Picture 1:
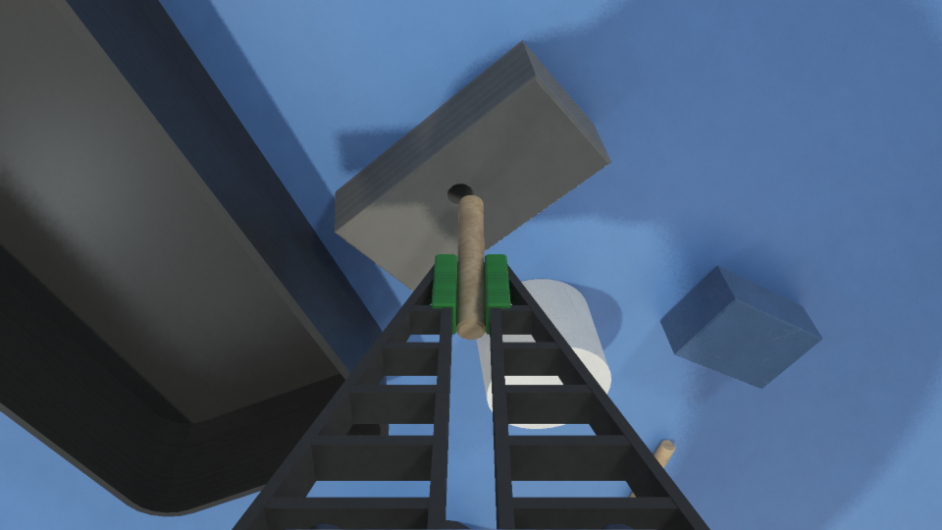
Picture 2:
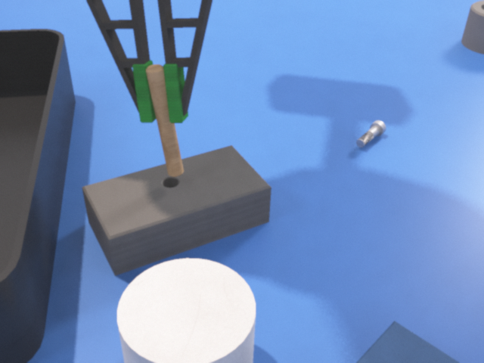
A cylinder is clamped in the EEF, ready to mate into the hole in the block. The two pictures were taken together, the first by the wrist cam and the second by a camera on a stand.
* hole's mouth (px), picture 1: [459, 194]
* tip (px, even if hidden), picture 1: [470, 203]
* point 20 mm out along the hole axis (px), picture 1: [468, 242]
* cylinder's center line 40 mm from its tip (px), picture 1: [470, 310]
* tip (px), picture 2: [176, 173]
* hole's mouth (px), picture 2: [170, 182]
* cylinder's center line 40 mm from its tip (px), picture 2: [157, 83]
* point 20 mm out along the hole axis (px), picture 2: [167, 141]
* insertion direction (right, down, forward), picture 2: [-0.03, 0.79, 0.61]
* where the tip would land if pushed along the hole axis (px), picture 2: [176, 182]
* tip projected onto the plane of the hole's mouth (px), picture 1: [468, 193]

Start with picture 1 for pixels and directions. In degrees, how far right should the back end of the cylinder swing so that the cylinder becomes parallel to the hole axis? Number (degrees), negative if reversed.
7

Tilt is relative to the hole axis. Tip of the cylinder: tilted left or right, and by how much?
Right by 7°

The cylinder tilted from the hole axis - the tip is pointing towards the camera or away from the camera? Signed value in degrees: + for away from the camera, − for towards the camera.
1

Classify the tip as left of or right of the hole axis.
right

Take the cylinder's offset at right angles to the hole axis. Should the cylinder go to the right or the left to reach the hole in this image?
The left
